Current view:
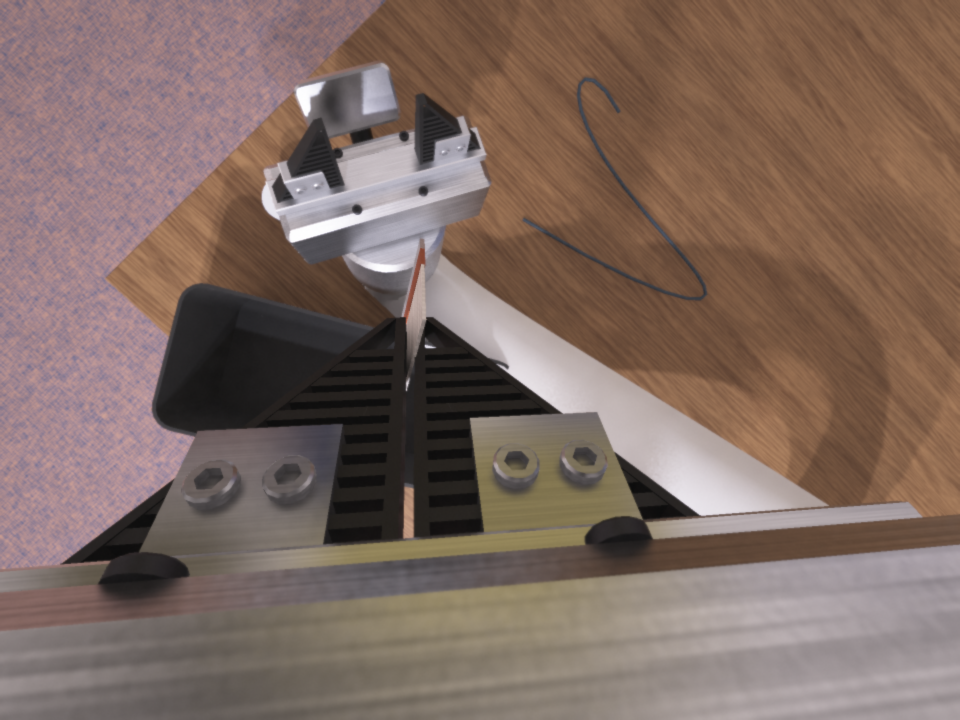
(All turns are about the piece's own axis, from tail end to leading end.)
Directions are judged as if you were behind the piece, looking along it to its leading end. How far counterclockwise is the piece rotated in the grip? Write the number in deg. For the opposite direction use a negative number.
-14.3
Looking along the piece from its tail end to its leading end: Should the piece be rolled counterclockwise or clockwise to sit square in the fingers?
counterclockwise
